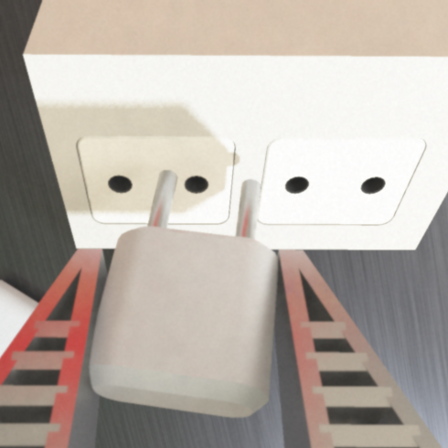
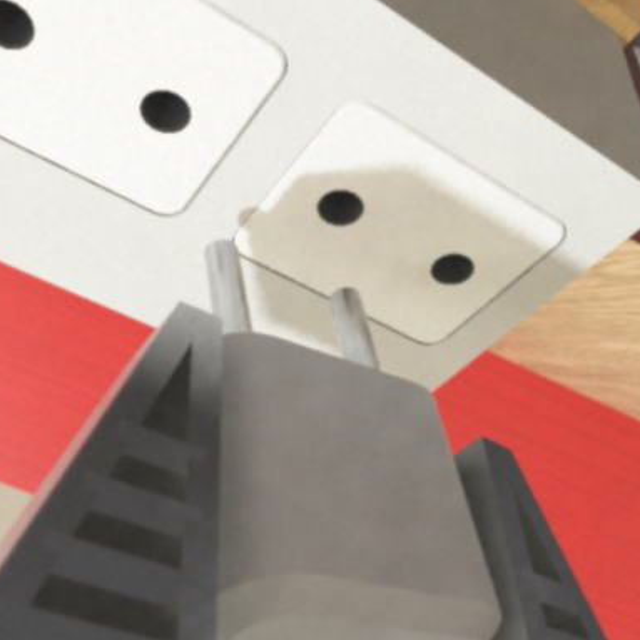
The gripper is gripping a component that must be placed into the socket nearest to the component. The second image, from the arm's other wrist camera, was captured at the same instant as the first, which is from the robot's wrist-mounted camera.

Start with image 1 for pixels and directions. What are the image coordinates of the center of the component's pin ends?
[209, 179]

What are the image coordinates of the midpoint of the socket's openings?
[158, 184]

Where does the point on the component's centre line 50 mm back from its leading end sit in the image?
[174, 390]

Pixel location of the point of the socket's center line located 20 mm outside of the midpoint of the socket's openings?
[154, 246]

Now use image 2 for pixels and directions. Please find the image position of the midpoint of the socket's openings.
[398, 239]

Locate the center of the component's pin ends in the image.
[285, 274]

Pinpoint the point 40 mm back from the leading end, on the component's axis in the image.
[341, 541]

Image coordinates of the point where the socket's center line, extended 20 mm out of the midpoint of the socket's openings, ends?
[405, 353]

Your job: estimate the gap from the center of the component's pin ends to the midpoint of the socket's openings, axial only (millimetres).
6.8 mm

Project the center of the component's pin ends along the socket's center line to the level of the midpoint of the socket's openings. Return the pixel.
[286, 237]

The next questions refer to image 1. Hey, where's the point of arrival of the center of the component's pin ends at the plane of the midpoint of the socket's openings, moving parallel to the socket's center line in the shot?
[209, 159]

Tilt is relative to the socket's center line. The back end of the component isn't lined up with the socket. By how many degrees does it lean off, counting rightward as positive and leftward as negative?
-8°

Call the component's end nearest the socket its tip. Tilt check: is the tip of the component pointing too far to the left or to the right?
right

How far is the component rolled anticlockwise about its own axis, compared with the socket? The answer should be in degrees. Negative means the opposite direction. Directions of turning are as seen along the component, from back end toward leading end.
0

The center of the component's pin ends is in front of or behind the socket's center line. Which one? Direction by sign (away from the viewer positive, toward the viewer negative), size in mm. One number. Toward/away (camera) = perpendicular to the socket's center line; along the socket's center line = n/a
-8.5

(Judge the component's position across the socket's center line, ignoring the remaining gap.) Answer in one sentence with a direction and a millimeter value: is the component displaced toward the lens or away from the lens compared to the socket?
It is displaced 8.5 mm toward the lens.

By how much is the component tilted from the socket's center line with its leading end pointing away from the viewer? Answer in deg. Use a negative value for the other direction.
-6

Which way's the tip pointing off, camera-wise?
Toward the camera.

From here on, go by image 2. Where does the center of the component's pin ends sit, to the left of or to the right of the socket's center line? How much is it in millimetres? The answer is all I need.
left, 14.9 mm

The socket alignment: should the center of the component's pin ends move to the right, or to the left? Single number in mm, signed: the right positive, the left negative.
14.9

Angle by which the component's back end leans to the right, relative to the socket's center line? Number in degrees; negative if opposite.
10

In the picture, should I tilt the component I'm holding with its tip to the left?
No
